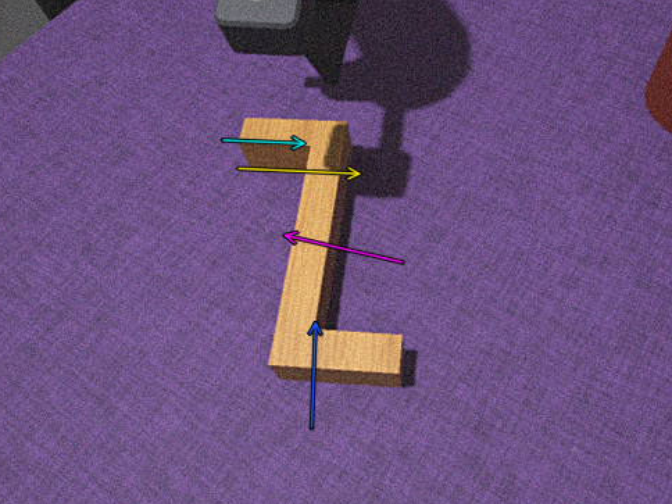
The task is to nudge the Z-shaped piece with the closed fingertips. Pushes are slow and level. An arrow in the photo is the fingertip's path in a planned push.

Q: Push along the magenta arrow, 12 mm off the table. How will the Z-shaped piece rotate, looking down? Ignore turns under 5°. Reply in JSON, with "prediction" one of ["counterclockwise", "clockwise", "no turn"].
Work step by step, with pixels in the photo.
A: The push goes from (402, 262) to (285, 235).
In the photo, it goes mostly left.
The center of mass is at (316, 241).
The push's line passes through the center of mass.
Pushing left, through the center of mass, slides it with almost no turn.
Answer: {"prediction": "no turn"}
